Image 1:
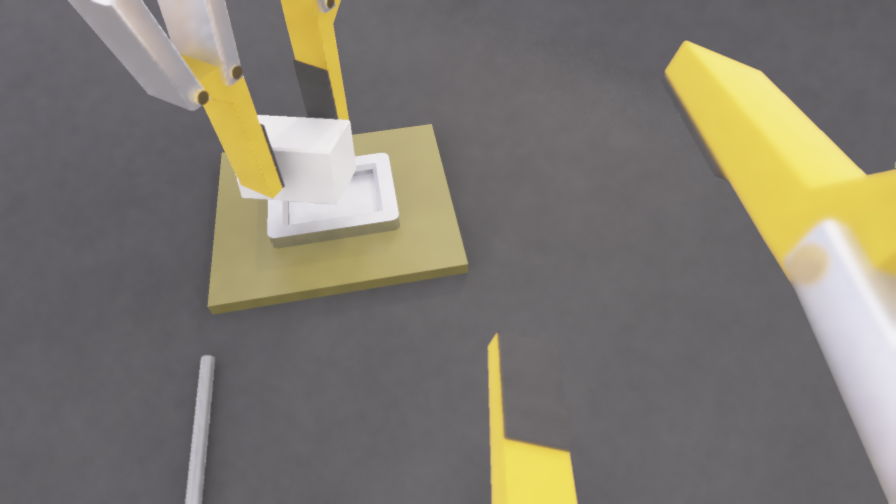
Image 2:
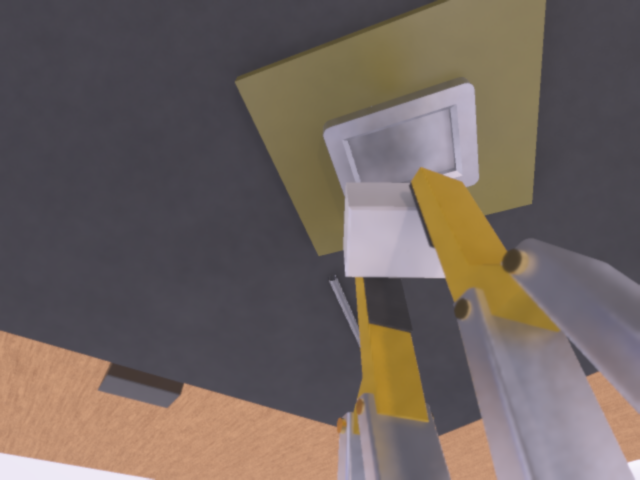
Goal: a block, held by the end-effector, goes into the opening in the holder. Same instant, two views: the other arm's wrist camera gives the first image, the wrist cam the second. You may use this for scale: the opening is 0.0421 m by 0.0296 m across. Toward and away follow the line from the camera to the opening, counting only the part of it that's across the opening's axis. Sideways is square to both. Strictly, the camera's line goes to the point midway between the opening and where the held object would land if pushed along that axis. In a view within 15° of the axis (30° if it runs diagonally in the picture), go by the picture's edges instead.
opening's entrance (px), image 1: (331, 192)
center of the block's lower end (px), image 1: (301, 184)
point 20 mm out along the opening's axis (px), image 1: (323, 161)
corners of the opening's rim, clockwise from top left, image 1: (286, 178), (372, 165), (378, 208), (287, 221)
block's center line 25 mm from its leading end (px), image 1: (291, 132)
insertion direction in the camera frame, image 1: [0.02, 0.64, 0.77]
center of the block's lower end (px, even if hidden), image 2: (394, 215)
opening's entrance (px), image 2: (404, 158)
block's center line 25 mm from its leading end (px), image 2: (405, 245)
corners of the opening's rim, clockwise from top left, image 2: (347, 142), (451, 110), (457, 172), (365, 198)
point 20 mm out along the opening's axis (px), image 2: (413, 183)
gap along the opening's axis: 19.7 mm
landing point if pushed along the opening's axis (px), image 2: (387, 188)
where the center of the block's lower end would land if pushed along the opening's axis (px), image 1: (310, 215)
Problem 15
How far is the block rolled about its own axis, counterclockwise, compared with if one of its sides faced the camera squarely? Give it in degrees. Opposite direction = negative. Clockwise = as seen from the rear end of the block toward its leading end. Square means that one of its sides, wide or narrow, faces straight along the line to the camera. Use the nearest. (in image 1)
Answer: -26
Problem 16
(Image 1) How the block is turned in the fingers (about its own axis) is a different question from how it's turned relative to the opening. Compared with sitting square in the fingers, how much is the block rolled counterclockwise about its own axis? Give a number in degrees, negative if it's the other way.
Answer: 21
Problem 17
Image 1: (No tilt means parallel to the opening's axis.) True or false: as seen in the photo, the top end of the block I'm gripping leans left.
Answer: False
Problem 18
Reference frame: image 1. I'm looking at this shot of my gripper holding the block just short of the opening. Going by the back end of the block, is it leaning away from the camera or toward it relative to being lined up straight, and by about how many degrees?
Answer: Away from the camera, 12°
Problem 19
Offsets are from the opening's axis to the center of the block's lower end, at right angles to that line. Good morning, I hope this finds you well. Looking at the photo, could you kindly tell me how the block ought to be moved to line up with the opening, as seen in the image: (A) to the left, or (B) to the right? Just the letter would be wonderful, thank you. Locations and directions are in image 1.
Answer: B
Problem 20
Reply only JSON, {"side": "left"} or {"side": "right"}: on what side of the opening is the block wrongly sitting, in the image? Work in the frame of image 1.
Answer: {"side": "left"}
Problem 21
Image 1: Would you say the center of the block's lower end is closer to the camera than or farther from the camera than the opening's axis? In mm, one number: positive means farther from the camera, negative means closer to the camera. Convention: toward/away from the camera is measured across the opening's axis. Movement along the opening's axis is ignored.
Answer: -11.3
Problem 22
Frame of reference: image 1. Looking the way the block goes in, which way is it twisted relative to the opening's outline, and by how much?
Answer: Clockwise, 19°
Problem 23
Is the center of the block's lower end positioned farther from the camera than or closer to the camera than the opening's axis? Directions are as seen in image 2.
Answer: farther
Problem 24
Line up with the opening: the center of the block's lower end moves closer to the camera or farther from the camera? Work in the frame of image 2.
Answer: closer
